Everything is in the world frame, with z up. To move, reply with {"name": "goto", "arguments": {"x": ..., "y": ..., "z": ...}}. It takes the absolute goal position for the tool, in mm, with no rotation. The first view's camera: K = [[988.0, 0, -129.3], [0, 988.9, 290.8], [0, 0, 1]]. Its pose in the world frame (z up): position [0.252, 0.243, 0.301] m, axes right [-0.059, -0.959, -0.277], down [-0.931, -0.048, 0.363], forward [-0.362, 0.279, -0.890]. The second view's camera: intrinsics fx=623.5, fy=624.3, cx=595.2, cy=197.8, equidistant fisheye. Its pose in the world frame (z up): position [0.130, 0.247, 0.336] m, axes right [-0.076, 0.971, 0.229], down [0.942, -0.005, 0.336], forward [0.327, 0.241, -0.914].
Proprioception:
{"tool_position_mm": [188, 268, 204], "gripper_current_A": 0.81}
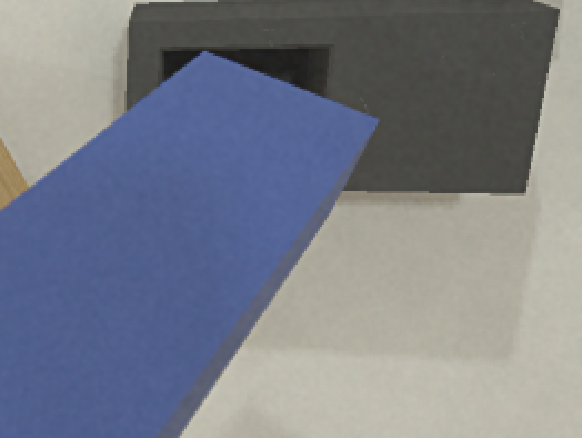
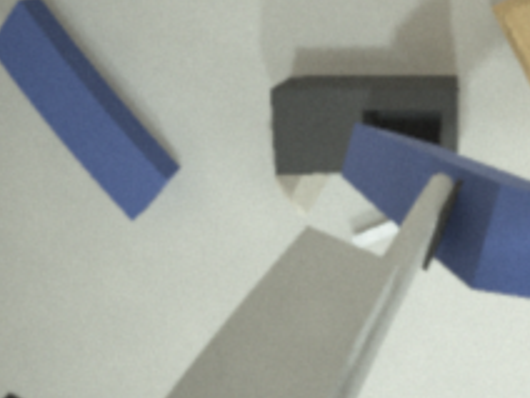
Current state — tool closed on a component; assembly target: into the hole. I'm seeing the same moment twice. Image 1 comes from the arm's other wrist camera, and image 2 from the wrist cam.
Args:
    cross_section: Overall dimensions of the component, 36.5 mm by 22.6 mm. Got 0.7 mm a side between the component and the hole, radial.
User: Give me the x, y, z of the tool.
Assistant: [188, 268, 204]
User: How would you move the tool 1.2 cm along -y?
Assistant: {"name": "goto", "arguments": {"x": 188, "y": 256, "z": 204}}
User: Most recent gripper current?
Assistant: 0.81 A
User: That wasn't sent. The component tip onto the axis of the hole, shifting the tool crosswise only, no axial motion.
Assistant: {"name": "goto", "arguments": {"x": 187, "y": 271, "z": 204}}
